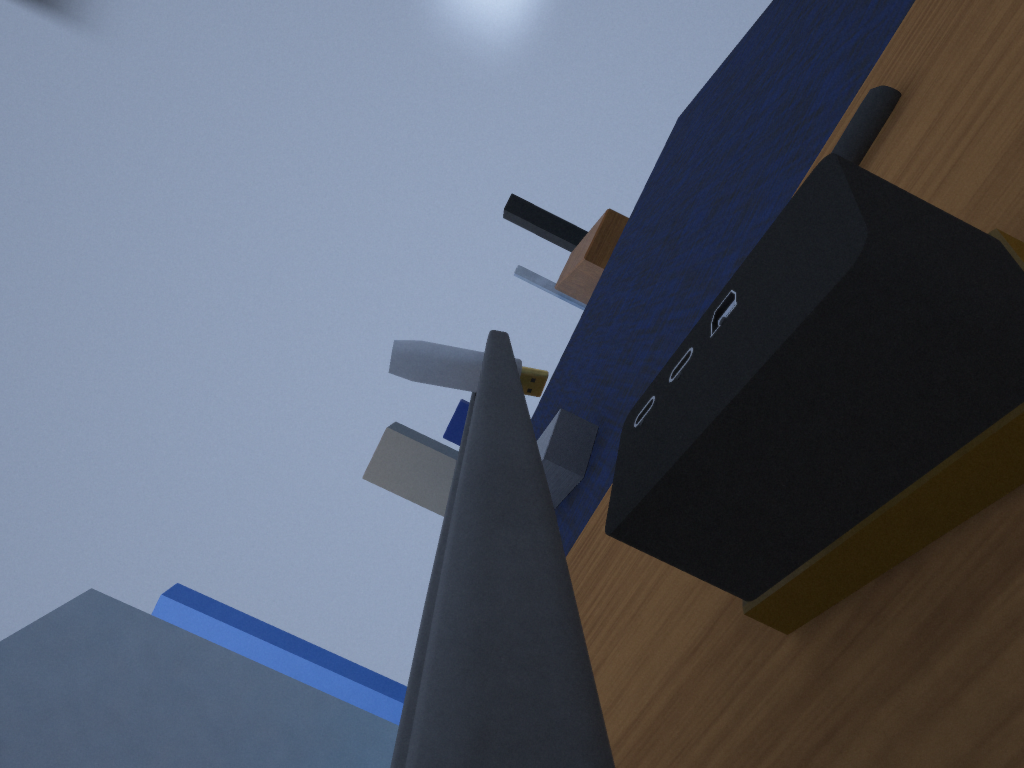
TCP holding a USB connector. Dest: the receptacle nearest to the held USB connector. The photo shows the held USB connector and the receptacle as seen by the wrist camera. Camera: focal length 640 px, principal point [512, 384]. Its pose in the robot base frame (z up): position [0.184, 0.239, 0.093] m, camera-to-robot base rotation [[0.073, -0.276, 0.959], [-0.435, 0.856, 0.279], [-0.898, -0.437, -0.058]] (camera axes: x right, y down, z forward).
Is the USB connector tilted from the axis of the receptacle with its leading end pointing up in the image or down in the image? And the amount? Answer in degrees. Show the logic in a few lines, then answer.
Leading end at [544, 384]
30 mm back along its center line: [423, 362]
If it were straight, that would be at [434, 330]
The difference has a component of 32.5 px down in the image
At about 4.12 px/mm, that's 32.5 / 4.12 = 7.9 mm
Its tail end leans asin(7.9 / 30) = 15° that way, so its leading end points up in the image
Answer: up, 15 deg

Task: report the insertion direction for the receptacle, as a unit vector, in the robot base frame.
[0.00, 0.00, -1.00]

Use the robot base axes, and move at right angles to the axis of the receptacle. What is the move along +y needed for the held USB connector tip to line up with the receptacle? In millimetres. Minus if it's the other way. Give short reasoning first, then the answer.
Move down in the image ≈ -4.9 mm, along [-0.24, 0.97, 0.00]
Move farther from the camera ≈ 3.1 mm, along [0.97, 0.24, 0.00]
y: -4.9 × 0.97 + 3.1 × 0.24 = -4.0 mm
Answer: -4.0

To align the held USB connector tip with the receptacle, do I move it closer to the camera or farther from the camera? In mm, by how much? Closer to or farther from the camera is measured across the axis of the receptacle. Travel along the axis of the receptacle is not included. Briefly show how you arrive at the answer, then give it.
Leading end at [544, 384], receptacle at [644, 411]
Gap along the axis ≈ 26.5 mm
Pushed straight in, it lands at [638, 430]
Its miss has a component of 3.3 px closer to the camera
Scale that way ≈ 1.05 px/mm
Offset = 3.3 / 1.05 = 3.1 mm
Answer: farther, 3.1 mm

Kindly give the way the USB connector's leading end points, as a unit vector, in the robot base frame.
[0.18, -0.23, -0.96]

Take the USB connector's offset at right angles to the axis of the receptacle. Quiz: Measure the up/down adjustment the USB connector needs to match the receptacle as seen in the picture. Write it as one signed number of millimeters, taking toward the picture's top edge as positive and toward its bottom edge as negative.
+4.9 mm

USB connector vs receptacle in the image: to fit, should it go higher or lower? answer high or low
high

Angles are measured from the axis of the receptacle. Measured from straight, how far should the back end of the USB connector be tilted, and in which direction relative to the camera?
7°, away from the camera

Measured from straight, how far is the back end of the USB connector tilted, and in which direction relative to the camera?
7°, toward the camera

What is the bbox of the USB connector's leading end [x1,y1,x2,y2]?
[539, 371, 548, 397]

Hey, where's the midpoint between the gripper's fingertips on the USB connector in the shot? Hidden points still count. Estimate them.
[489, 361]
